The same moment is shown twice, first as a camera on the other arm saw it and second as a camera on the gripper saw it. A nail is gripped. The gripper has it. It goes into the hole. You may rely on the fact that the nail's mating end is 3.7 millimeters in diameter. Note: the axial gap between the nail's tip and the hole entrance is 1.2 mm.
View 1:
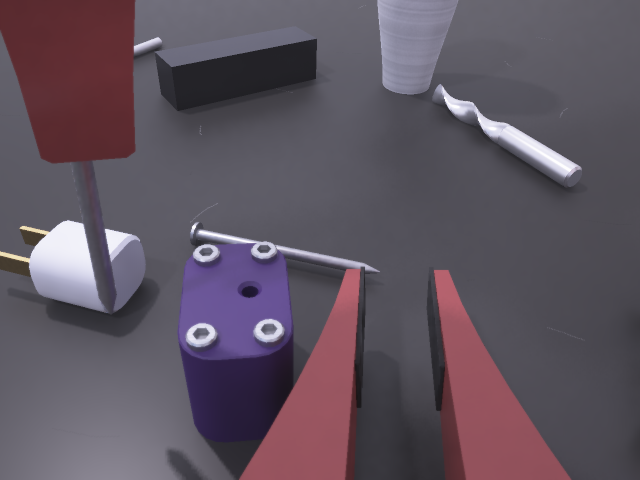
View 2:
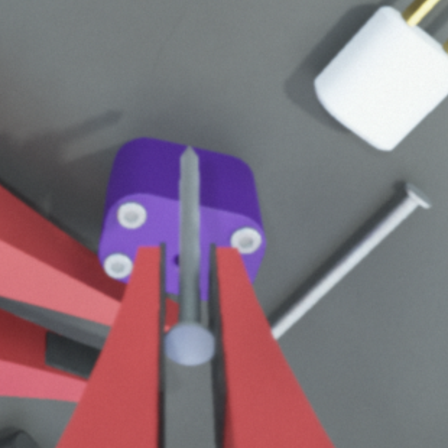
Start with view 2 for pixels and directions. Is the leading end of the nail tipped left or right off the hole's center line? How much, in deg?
1° right
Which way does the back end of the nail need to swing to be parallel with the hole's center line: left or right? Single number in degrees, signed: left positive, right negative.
-1
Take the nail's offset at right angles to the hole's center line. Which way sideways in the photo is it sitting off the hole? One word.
right
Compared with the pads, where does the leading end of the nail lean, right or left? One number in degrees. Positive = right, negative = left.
1
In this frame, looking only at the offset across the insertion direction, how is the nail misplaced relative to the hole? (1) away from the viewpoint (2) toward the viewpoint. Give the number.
2
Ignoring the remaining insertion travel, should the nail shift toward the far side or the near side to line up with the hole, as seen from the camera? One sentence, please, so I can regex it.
It should shift toward the far side.
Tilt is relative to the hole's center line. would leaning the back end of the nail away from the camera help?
no
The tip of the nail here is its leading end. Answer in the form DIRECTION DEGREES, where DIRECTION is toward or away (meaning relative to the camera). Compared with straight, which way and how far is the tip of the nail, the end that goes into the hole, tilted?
toward 3
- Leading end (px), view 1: [111, 313]
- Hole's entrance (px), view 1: [249, 289]
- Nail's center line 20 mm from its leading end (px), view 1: [97, 243]
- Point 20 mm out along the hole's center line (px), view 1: [245, 221]
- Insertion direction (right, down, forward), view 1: [-0.03, 0.78, 0.63]
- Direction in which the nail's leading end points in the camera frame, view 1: [-0.09, 0.78, 0.62]
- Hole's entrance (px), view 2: [182, 263]
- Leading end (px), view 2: [189, 146]
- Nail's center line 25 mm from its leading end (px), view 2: [189, 208]
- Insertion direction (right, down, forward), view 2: [0.10, -0.49, 0.87]
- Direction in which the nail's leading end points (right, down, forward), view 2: [0.11, -0.54, 0.83]
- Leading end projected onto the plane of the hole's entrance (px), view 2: [189, 144]
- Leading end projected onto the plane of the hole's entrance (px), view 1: [112, 317]
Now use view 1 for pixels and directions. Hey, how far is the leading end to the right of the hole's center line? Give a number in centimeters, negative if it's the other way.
-3.1
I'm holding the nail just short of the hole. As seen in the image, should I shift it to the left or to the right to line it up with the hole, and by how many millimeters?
To the right, 31 mm
